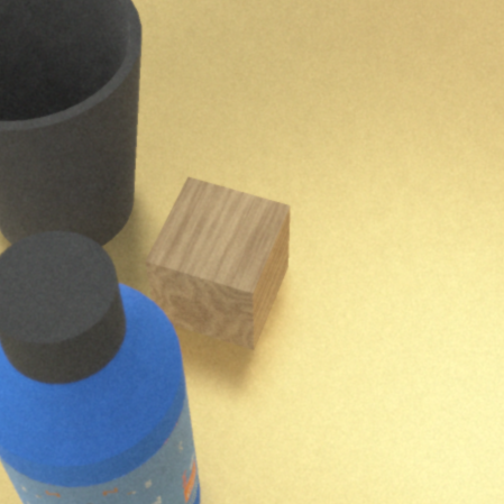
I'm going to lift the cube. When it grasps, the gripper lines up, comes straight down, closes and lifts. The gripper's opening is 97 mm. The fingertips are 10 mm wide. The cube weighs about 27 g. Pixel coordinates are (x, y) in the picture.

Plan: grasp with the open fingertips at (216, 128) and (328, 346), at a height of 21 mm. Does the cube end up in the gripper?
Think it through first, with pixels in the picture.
Way in: clear.
The fingers overlap it by 15 mm from their tips.
They meet a corner or a slope.
That's too steep for friction to hold.
Answer: No.
